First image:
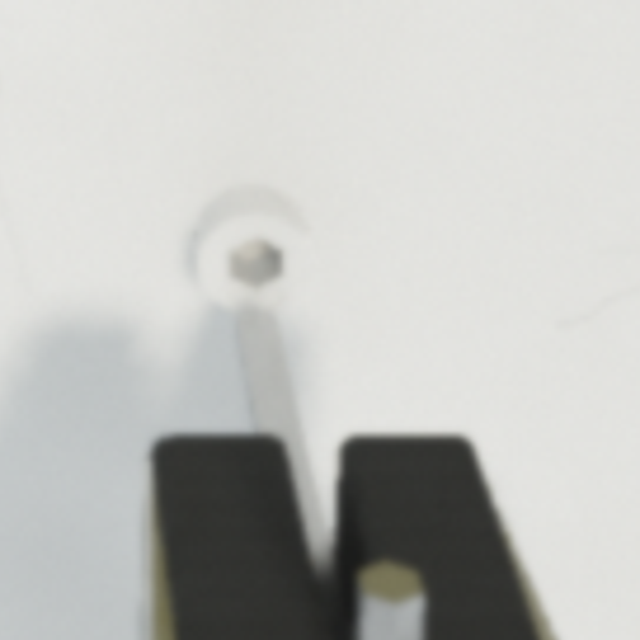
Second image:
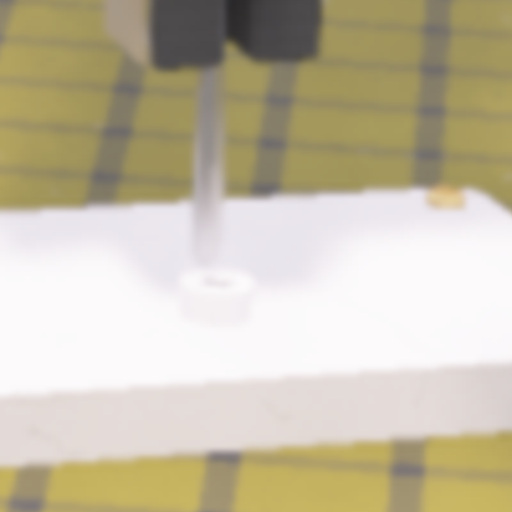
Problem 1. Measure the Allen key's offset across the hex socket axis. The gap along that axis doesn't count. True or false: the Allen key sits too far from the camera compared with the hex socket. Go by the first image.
True

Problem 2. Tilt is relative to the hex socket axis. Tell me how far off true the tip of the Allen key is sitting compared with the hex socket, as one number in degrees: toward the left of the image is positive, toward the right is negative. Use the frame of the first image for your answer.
2.4°

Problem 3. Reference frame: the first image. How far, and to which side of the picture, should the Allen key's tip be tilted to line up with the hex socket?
2.4° to the right

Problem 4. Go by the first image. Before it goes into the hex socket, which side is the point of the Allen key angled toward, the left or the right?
It's angled toward the left.
